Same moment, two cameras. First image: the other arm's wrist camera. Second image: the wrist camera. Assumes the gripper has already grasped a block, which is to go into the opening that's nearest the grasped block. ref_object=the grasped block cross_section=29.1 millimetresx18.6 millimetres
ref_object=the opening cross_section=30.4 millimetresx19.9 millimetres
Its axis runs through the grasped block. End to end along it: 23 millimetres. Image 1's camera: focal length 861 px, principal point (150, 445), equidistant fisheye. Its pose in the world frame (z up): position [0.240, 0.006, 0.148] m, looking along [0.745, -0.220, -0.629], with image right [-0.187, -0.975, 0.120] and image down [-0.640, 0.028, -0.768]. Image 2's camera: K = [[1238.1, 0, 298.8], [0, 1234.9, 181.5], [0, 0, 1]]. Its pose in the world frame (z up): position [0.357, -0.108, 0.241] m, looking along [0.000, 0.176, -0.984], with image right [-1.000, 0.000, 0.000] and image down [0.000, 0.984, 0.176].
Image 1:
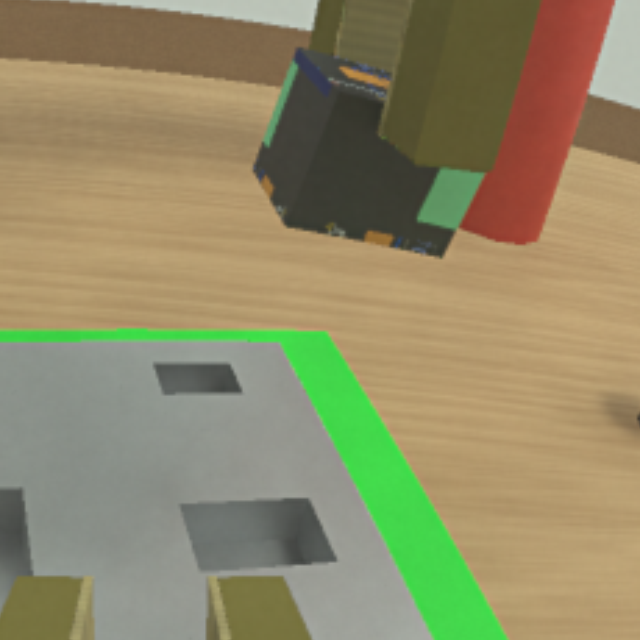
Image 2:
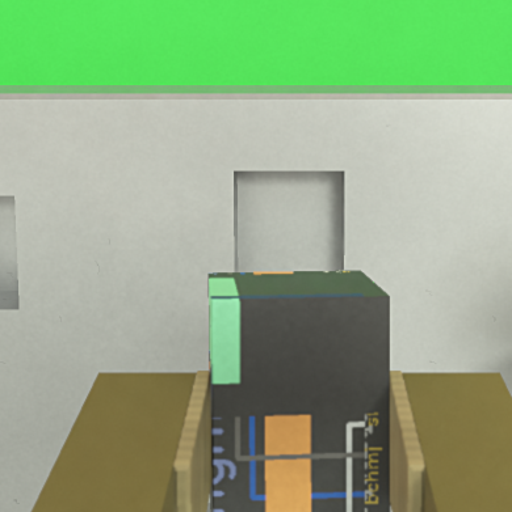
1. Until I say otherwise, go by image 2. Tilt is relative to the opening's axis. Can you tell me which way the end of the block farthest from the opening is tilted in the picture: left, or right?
Right

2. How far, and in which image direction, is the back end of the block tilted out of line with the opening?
5° to the right

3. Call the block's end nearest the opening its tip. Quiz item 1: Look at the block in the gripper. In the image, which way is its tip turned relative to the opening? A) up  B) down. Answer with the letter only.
B

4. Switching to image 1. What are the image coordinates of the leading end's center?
(347, 213)

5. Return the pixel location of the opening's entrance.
(257, 532)

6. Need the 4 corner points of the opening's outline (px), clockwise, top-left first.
(178, 503), (308, 497), (338, 561), (199, 572)

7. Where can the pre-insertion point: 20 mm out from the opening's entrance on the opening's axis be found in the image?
(278, 461)

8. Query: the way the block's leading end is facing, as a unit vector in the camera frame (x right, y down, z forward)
[-0.26, 0.71, 0.66]

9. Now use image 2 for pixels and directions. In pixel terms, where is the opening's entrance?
(289, 253)

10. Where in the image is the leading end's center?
(285, 389)

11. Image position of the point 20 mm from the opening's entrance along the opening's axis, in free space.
(288, 281)

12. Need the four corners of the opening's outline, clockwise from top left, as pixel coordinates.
(233, 170), (344, 170), (343, 333), (234, 333)

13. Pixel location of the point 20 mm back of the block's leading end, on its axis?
(299, 429)

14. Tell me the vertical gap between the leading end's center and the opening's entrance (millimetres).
73.7 mm

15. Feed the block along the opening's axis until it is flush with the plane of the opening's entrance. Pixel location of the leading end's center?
(289, 250)

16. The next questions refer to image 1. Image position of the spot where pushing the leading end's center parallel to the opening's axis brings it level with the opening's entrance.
(260, 533)

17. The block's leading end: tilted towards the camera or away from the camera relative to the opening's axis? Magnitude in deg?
Away, 1°
